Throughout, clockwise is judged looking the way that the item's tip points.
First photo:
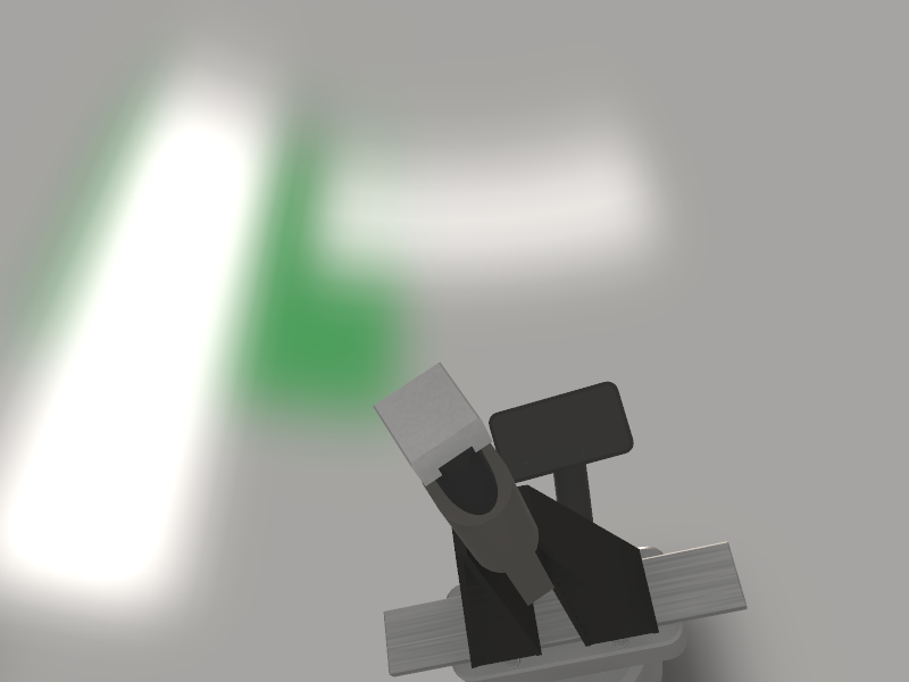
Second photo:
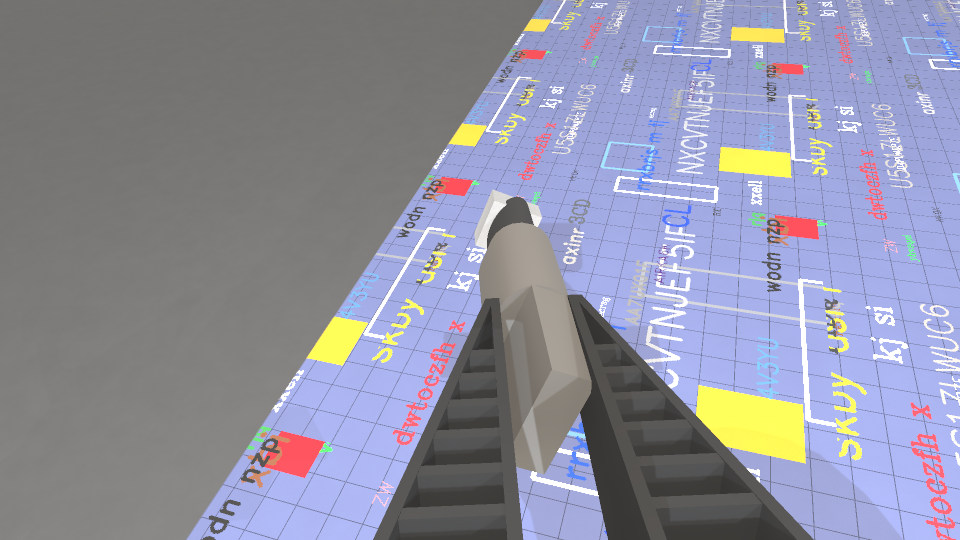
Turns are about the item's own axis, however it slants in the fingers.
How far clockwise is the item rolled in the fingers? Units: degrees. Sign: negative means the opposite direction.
24

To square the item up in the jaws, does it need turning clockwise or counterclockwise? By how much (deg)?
counterclockwise, 24 degrees

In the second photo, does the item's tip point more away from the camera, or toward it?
away
